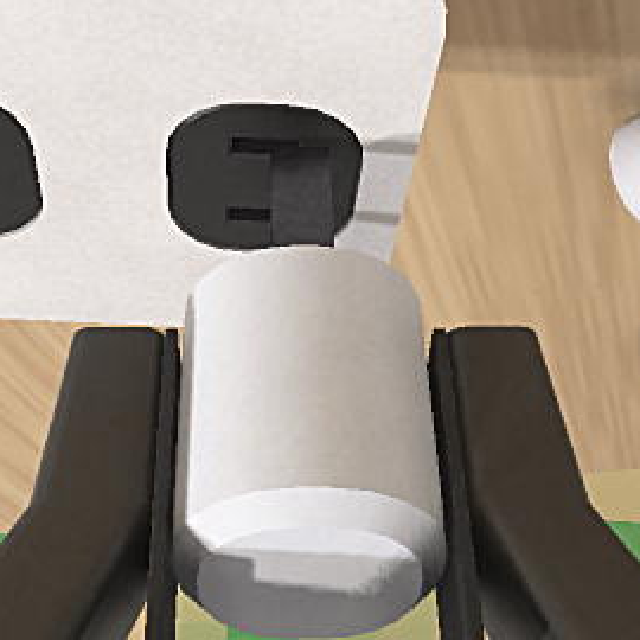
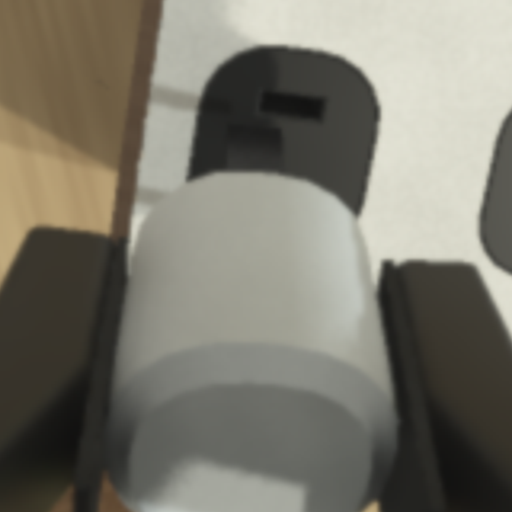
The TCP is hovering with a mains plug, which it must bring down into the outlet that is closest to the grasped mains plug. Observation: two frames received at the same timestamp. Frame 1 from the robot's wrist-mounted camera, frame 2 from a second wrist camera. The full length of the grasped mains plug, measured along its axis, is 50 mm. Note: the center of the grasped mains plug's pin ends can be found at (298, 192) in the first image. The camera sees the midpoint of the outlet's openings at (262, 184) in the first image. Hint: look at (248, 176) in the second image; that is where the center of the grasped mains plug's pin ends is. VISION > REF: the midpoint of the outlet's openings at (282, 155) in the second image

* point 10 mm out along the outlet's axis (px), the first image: (260, 256)
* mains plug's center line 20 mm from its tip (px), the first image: (302, 327)
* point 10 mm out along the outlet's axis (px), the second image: (289, 185)
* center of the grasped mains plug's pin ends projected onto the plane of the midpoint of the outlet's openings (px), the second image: (247, 168)
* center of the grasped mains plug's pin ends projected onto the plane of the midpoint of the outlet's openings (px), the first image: (298, 173)

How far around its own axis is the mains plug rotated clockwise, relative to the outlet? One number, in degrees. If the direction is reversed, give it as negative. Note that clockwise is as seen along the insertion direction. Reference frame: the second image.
-3

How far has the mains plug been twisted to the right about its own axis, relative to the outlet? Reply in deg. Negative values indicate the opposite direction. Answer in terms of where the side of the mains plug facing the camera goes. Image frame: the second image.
-3

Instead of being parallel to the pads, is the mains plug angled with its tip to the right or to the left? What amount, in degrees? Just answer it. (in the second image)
0°

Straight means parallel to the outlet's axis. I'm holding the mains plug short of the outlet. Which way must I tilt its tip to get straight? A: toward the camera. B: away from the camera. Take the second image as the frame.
B

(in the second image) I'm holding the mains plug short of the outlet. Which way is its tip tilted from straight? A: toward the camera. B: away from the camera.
A

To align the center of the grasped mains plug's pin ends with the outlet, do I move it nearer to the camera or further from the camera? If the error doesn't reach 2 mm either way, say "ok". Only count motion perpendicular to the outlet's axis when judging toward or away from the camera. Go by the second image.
ok

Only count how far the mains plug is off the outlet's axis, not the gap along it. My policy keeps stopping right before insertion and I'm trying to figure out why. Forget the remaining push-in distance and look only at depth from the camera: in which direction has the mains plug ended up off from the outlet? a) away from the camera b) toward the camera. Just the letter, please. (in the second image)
a

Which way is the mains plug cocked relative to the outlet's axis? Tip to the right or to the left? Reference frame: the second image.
right

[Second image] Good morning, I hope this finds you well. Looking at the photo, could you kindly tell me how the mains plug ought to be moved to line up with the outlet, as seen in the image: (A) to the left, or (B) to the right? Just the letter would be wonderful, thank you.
B

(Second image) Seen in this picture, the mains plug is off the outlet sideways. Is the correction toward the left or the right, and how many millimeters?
Toward the right, 4.5 mm
